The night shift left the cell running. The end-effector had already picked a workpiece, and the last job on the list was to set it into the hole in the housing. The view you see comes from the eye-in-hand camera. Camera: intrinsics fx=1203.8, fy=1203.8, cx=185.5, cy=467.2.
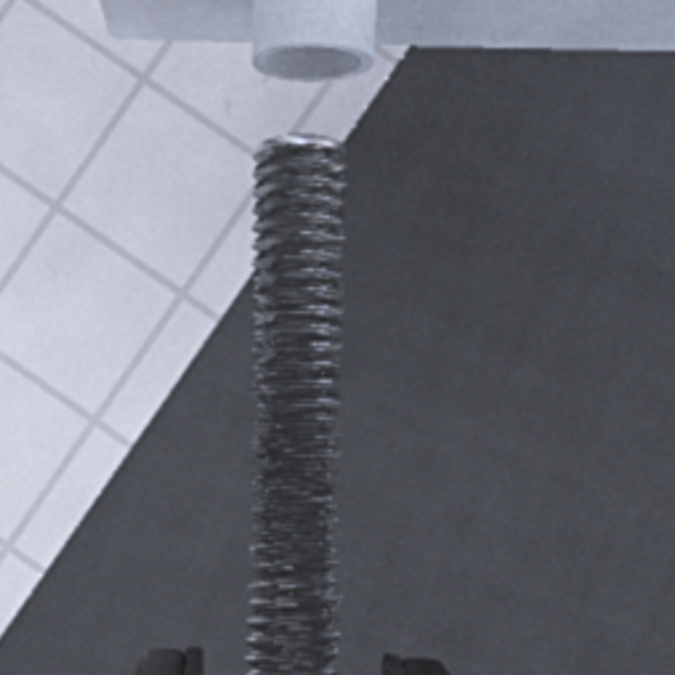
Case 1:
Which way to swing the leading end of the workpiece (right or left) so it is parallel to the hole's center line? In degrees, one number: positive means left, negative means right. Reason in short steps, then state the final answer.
Leading end at (299, 147)
50 mm back along its center line: (294, 545)
If it were straight, that would be at (286, 544)
The difference has a component of 7.5 px right
At about 8.01 px/mm, that's 7.5 / 8.01 = 0.9 mm
Its rear end leans asin(0.9 / 50) = 1° that way, so its leading end points left
=> -1

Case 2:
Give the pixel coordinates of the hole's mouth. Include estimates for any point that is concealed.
(312, 63)

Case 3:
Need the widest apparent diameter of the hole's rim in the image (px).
98 px

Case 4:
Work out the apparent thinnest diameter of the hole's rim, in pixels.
31 px

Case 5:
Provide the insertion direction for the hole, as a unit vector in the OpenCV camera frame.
[0.03, -1.00, -0.02]

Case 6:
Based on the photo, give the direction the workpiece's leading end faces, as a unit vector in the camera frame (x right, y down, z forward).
[0.02, -1.00, 0.02]

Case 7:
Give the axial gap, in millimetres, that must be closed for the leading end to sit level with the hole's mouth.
10.5 mm

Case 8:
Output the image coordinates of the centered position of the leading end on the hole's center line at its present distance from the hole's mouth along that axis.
(309, 147)

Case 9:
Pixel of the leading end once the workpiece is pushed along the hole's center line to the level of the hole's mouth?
(302, 62)
